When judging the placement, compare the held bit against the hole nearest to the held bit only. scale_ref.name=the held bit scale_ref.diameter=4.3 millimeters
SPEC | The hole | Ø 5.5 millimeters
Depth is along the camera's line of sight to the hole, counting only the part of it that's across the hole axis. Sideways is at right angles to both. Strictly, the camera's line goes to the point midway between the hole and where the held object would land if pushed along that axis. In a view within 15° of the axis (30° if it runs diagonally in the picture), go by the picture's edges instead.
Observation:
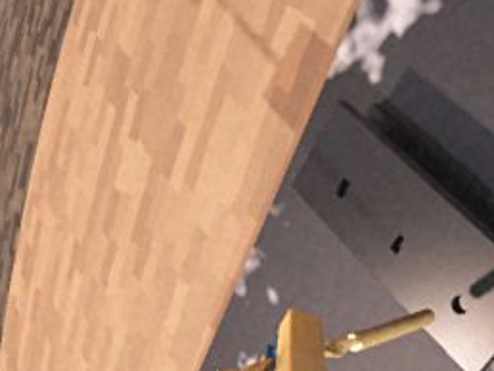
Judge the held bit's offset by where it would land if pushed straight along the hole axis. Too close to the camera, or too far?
Too far.

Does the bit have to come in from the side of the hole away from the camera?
Yes
